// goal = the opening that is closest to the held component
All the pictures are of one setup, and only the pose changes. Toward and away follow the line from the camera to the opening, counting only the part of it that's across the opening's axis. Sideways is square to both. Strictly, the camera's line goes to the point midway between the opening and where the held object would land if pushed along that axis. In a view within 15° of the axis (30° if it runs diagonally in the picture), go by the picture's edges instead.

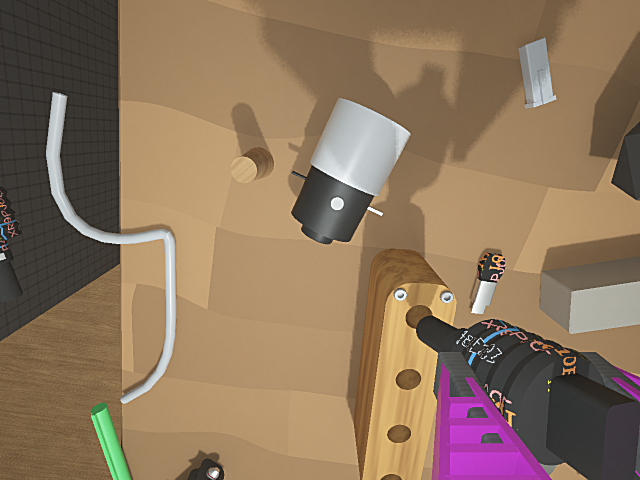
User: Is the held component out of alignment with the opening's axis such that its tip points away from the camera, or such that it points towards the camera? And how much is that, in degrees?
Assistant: away, 3°
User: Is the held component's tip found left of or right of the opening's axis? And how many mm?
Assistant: right, 1 mm
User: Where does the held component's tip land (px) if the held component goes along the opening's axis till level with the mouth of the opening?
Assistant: (419, 314)
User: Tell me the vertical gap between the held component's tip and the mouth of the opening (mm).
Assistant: 12 mm

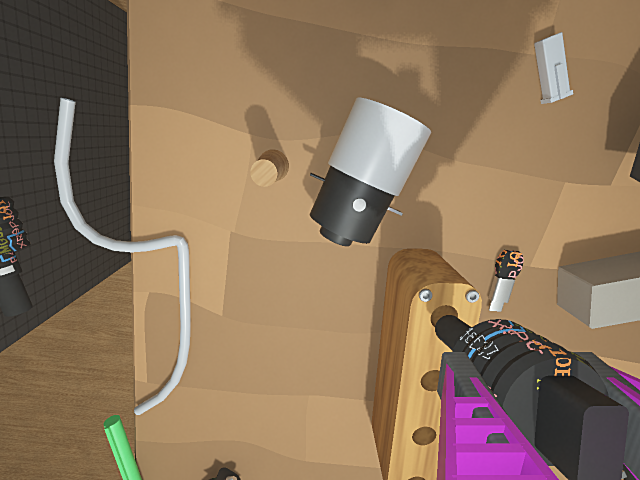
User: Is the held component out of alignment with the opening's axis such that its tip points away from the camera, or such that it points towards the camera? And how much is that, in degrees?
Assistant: away, 9°
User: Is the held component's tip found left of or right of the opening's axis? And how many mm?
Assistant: left, 1 mm
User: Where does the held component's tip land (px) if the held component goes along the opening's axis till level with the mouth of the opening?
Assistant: (440, 316)
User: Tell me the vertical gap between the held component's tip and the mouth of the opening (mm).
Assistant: 9 mm

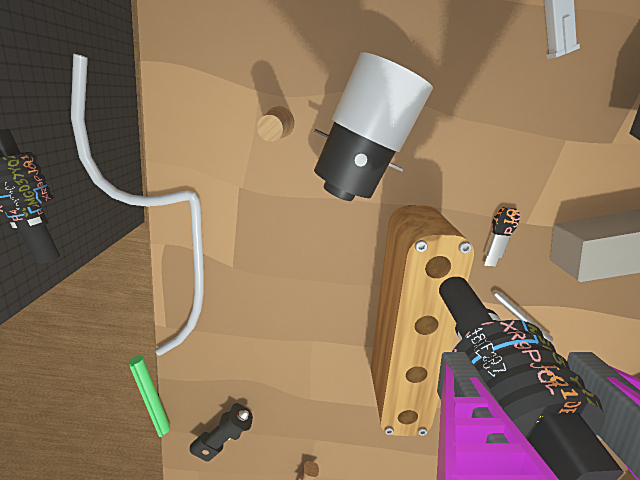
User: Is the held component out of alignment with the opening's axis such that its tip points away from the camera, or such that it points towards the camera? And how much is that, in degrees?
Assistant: towards, 8°
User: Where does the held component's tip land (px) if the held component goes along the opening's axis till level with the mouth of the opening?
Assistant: (433, 259)
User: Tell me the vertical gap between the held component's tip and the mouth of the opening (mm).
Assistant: 25 mm

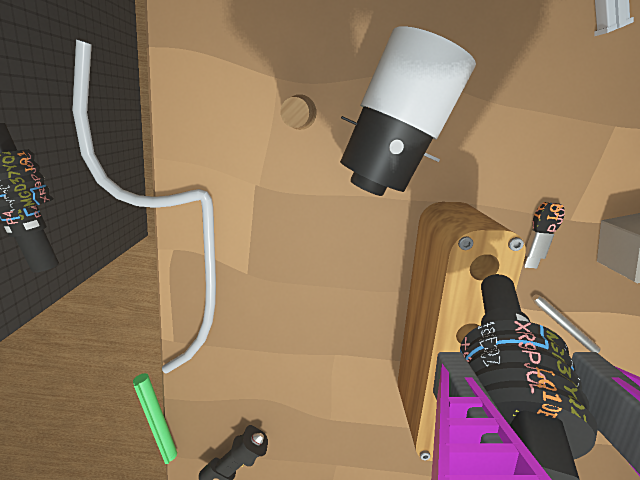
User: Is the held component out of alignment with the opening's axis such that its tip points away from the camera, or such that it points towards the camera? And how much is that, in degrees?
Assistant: away, 4°
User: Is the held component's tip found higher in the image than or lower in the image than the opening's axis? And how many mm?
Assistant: lower, 2 mm
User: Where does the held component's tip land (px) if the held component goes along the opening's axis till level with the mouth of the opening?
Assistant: (484, 272)
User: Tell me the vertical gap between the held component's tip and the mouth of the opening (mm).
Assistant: 10 mm

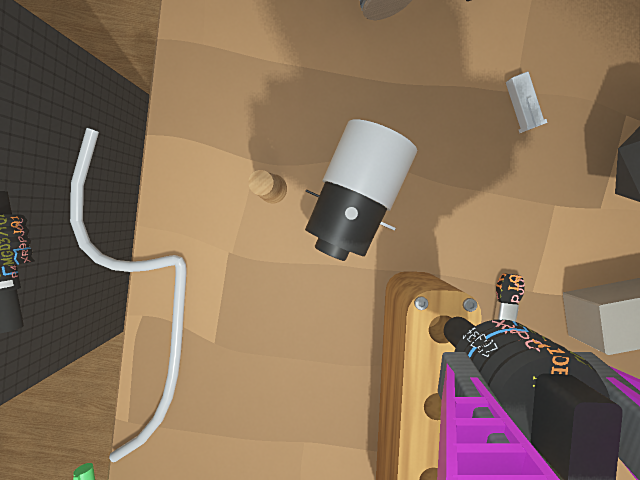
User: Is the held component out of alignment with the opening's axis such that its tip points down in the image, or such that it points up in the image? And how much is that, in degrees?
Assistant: down, 1°
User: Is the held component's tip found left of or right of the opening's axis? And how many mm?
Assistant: right, 5 mm
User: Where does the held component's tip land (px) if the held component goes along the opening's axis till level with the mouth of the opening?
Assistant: (455, 328)
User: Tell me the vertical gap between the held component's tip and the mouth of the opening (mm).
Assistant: 1 mm

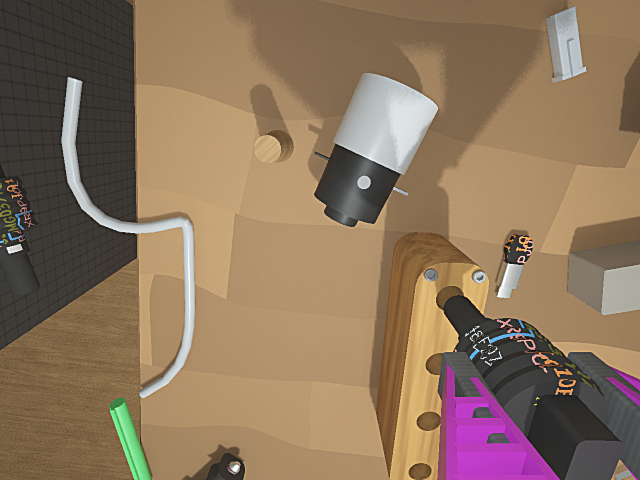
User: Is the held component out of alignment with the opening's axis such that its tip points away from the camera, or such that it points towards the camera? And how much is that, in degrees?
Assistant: 0°
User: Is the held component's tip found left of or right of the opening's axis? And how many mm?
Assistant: 0 mm
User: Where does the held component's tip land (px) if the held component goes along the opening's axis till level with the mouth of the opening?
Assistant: (450, 298)
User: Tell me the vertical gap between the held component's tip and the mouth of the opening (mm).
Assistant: 7 mm

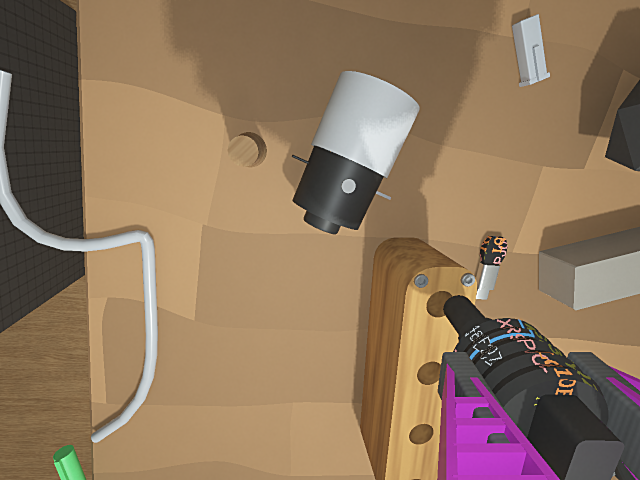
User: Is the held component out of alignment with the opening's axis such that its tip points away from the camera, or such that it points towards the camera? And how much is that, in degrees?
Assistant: away, 5°
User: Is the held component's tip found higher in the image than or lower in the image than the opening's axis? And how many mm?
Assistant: higher, 4 mm
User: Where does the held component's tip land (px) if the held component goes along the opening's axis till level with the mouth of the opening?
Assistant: (452, 303)
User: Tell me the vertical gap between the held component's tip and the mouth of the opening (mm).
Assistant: 3 mm
